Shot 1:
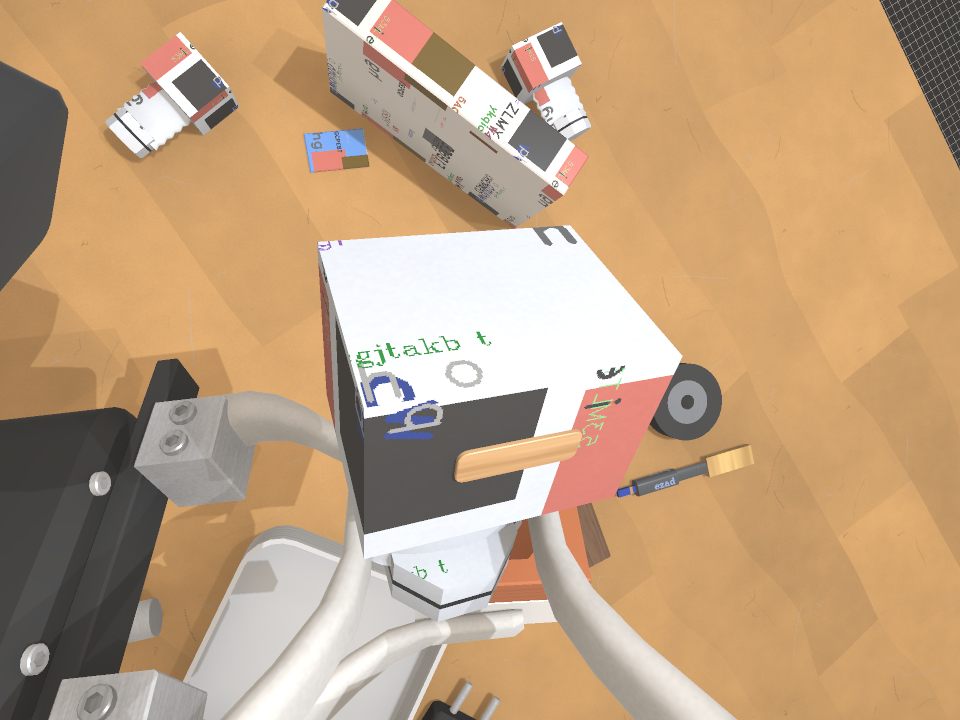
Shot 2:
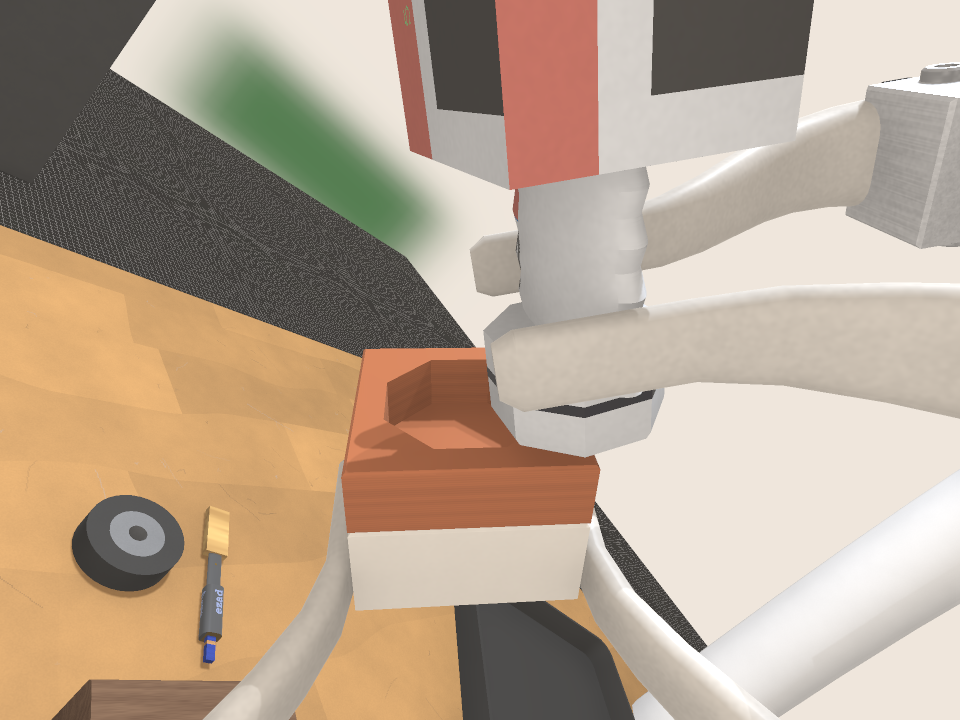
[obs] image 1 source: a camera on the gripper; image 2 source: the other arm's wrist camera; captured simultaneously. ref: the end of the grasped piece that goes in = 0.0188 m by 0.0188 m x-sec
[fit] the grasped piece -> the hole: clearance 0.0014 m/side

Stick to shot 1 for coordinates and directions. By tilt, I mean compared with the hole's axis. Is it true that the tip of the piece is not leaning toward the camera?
No
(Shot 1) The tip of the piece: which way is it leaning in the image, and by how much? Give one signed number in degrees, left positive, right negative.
2°
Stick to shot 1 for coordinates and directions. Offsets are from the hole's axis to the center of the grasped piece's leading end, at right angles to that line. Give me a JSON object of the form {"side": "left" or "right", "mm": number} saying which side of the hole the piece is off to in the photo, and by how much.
{"side": "left", "mm": 7.3}
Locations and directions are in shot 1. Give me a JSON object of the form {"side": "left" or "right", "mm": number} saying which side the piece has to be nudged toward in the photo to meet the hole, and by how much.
{"side": "right", "mm": 7.3}
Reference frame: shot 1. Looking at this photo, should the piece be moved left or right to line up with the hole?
It should be moved right.
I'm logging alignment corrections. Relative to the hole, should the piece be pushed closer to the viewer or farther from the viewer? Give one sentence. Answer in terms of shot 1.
It should be pushed farther from the viewer.
